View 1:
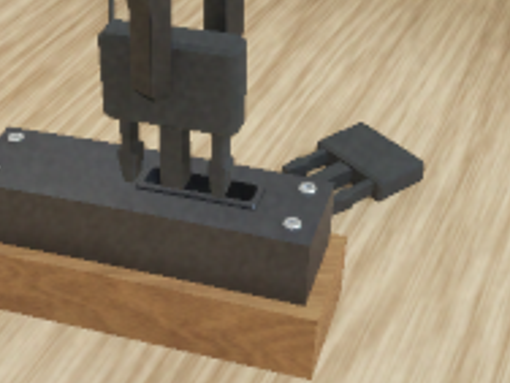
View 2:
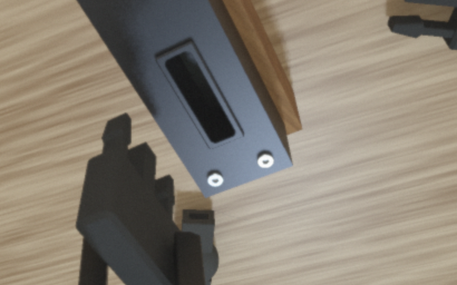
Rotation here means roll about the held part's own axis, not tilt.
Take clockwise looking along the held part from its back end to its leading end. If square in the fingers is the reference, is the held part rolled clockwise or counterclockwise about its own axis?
Counterclockwise
